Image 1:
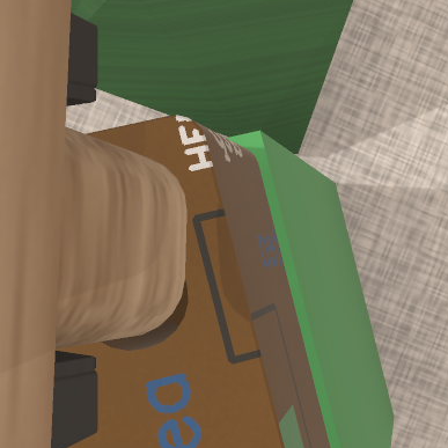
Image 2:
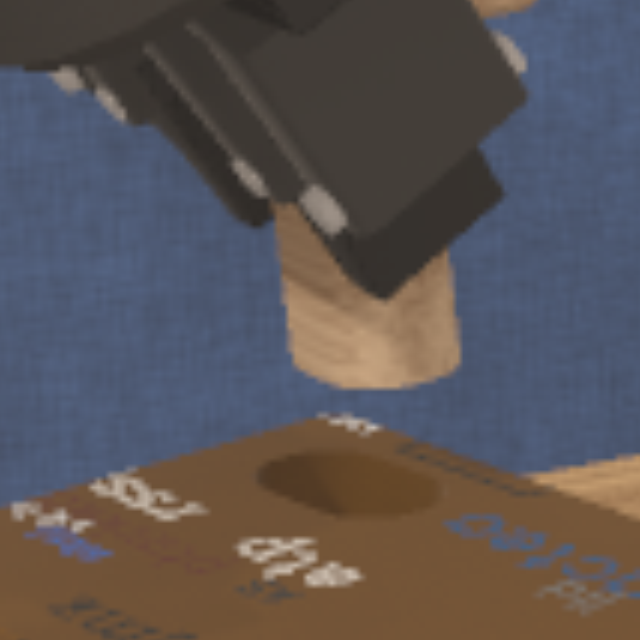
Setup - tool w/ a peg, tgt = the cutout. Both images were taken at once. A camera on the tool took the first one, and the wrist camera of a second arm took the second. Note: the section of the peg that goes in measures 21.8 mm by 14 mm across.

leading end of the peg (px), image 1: [126, 245]
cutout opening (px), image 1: [125, 269]
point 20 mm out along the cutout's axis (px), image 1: [42, 278]
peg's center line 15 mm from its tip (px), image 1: [44, 237]
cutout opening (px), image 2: [349, 483]
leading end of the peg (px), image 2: [376, 360]
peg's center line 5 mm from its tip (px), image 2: [370, 314]
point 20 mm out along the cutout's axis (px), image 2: [347, 296]
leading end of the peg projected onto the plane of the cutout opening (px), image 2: [377, 465]
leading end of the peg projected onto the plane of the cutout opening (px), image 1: [163, 244]
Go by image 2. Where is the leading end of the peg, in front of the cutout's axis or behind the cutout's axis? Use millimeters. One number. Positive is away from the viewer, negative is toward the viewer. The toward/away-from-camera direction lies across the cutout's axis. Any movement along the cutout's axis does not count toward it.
5.2
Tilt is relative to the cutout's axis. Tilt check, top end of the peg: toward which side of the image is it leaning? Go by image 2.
Left
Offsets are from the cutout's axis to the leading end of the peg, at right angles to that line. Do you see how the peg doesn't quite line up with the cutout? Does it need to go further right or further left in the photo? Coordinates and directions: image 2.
It needs to go further left.
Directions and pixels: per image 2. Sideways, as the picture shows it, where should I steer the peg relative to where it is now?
Further left
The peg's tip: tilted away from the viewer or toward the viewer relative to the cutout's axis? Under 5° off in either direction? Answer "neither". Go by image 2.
neither
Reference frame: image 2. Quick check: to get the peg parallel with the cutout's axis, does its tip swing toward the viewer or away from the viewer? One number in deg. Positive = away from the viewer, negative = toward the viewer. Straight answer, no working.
1
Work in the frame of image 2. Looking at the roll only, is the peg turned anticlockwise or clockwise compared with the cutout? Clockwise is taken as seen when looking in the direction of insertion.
clockwise
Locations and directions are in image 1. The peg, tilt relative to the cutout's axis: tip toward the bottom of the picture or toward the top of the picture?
down
